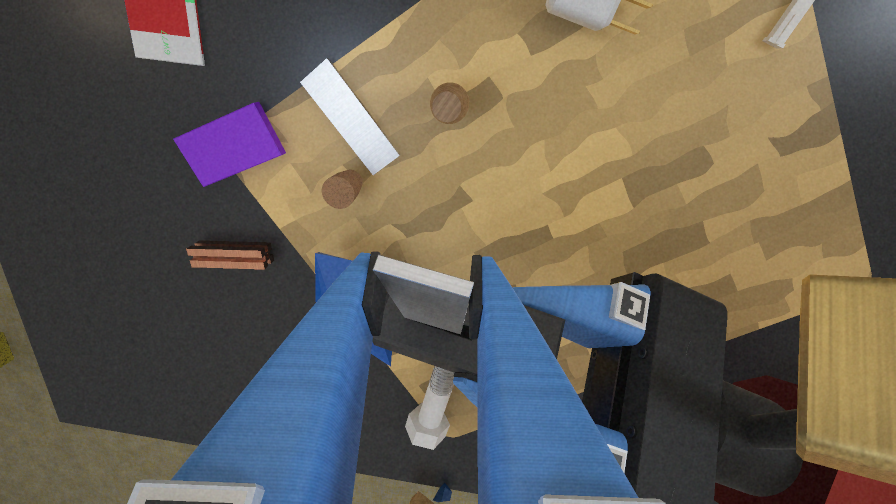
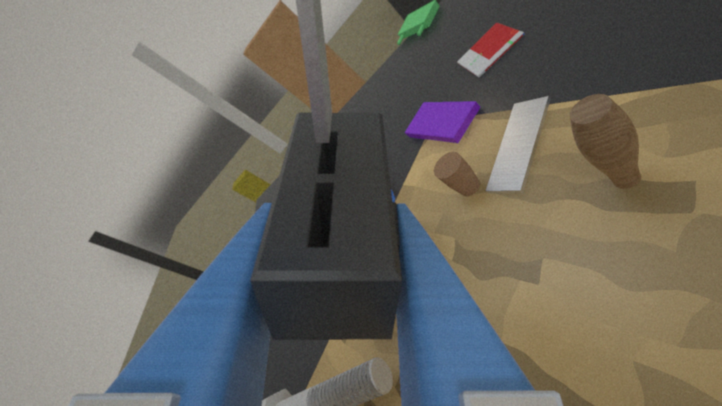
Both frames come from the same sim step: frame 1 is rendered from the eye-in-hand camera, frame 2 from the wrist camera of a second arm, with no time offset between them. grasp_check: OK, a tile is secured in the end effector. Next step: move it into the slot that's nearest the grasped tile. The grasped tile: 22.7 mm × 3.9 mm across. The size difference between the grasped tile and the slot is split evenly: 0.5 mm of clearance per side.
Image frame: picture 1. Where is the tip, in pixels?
(433, 321)

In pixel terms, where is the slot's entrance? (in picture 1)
(445, 324)

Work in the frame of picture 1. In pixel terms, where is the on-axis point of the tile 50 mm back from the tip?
(427, 294)

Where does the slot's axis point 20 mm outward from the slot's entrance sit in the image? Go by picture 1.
(450, 315)

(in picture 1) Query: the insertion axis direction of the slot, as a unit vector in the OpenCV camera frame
[-0.11, 0.33, 0.94]

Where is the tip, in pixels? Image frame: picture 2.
(324, 126)

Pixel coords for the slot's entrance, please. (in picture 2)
(328, 150)

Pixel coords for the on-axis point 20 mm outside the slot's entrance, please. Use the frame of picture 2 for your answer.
(324, 90)

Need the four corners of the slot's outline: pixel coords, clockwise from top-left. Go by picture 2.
(323, 130), (338, 130), (334, 173), (317, 173)

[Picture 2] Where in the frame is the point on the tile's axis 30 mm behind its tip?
(311, 20)

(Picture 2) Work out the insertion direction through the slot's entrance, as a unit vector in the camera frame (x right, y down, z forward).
[-0.01, 0.73, 0.68]

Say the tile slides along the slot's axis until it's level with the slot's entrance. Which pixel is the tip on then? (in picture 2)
(325, 142)

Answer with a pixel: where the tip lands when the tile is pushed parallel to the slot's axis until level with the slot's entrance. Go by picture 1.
(432, 323)

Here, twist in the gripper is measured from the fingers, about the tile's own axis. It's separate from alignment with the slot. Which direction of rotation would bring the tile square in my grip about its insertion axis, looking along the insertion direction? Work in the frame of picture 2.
Counterclockwise

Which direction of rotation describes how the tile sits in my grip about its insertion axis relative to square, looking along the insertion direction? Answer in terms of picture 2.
Clockwise

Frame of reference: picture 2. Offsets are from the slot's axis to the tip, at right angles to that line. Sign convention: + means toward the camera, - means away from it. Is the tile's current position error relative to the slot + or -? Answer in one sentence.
The error is -.

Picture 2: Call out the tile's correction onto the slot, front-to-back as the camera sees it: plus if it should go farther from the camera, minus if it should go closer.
-5.0 mm

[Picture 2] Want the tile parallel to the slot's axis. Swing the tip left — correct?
Yes

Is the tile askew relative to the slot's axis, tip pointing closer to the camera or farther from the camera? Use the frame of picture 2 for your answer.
Closer

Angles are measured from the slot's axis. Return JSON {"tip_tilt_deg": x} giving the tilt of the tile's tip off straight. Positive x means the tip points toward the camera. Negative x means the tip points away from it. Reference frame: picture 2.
{"tip_tilt_deg": 5.8}

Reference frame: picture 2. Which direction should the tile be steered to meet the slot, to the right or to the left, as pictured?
It should be steered to the right.

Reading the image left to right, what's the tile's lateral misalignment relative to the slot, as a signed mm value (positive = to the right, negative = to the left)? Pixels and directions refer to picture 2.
-0.7 mm
